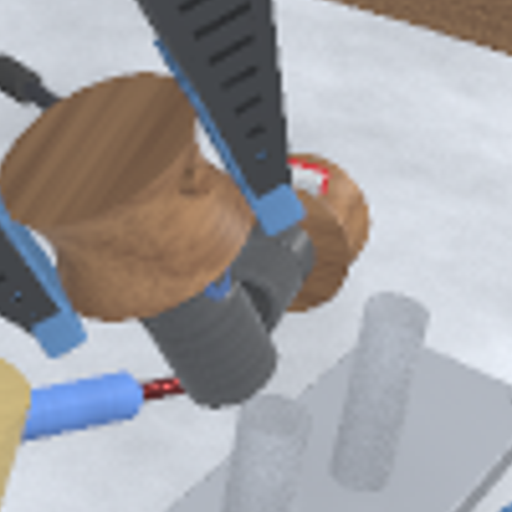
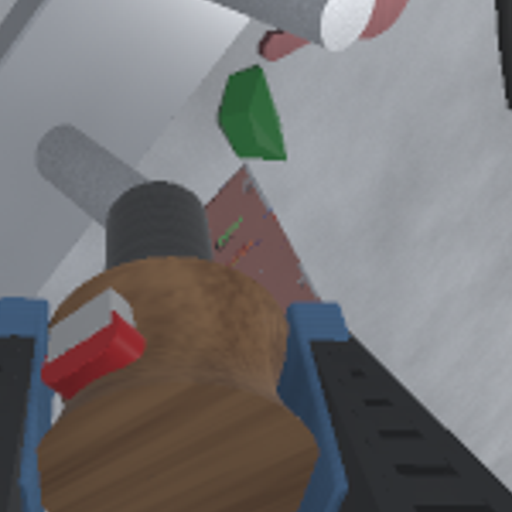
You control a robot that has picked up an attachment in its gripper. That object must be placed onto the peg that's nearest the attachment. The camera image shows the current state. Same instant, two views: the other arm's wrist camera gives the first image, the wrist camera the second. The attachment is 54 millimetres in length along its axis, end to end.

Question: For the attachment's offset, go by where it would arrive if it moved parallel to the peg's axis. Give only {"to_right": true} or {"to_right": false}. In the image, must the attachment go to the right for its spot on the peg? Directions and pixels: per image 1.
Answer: {"to_right": true}
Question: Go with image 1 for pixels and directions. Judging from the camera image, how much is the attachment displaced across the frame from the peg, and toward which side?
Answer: 8.9 mm toward the left
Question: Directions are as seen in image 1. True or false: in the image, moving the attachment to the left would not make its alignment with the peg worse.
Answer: False
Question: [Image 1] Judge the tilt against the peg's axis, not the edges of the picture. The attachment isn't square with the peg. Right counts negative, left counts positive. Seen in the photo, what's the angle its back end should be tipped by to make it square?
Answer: -29°
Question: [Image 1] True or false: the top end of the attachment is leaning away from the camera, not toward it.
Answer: False
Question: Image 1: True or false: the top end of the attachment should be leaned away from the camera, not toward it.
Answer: True
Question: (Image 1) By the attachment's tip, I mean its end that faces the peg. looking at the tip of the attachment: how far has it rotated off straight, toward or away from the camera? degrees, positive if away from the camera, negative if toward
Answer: +17°
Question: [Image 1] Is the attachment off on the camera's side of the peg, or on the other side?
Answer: the other side
